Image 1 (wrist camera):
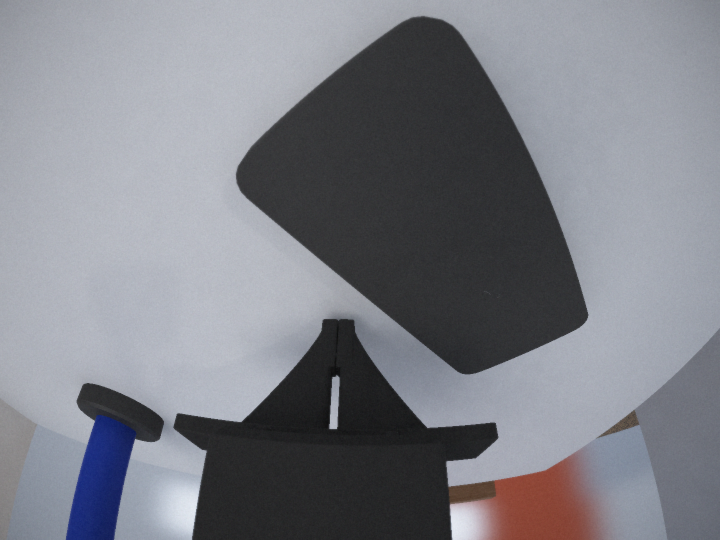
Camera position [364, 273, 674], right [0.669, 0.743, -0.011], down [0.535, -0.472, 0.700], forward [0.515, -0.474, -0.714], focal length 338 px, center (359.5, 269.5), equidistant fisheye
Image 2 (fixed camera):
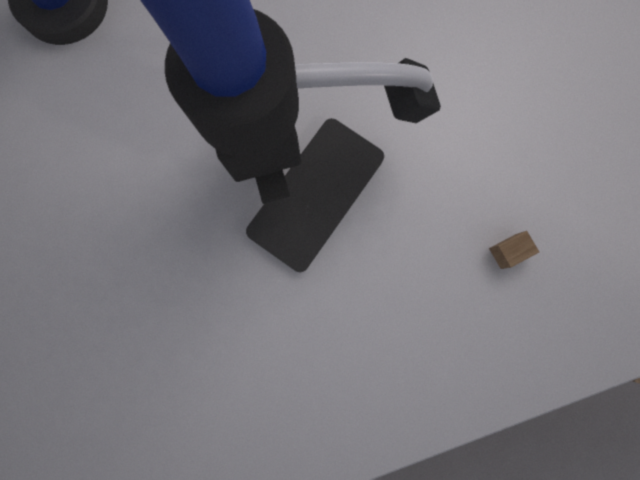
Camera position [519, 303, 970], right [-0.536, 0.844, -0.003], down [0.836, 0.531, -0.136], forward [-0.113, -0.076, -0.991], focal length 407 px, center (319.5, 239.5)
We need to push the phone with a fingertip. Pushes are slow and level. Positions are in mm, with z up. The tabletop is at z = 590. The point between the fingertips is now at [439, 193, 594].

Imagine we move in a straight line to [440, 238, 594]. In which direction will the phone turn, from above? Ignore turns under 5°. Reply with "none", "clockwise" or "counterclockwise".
none

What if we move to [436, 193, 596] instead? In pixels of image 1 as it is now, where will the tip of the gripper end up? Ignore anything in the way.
[333, 325]

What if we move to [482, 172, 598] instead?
[370, 384]
